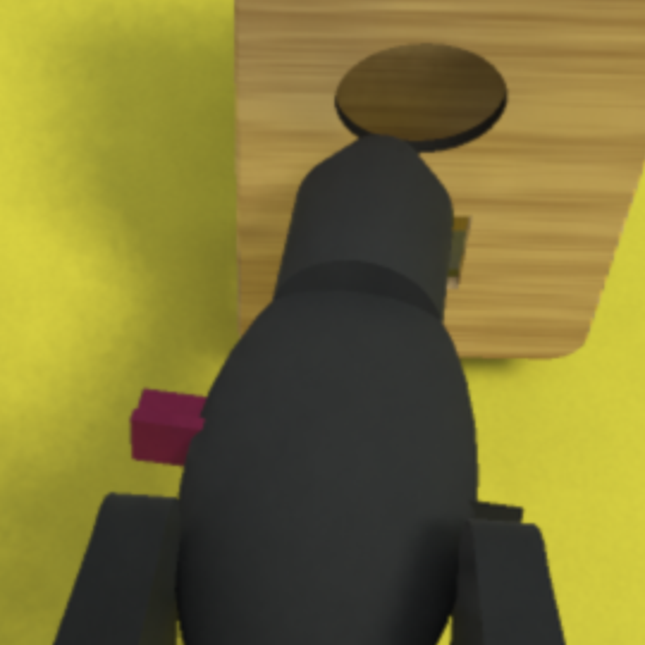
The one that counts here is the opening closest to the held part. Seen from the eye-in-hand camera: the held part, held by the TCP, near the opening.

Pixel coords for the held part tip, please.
(381, 167)
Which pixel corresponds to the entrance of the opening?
(420, 100)
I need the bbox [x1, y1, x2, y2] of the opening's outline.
[334, 43, 507, 153]
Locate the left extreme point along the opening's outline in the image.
(334, 104)
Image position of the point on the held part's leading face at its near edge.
(381, 134)
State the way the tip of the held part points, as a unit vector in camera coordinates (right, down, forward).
[0.17, -0.61, 0.78]
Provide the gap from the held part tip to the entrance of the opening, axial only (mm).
4.3 mm
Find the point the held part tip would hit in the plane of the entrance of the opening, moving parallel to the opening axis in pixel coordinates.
(380, 128)
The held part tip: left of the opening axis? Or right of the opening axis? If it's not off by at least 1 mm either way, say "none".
Left
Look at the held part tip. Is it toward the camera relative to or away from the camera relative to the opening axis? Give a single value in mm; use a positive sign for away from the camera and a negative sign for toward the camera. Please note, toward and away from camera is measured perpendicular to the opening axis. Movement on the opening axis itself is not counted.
+3.7
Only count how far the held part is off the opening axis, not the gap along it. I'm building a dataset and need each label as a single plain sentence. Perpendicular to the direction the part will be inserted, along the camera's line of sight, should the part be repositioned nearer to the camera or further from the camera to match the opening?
It should be repositioned nearer to the camera.
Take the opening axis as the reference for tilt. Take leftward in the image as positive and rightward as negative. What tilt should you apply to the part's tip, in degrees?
6°
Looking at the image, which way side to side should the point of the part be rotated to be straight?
Left
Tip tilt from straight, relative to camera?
15° away from the camera.
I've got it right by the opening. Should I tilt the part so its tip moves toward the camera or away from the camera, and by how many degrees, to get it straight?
Tip toward the camera, 15°
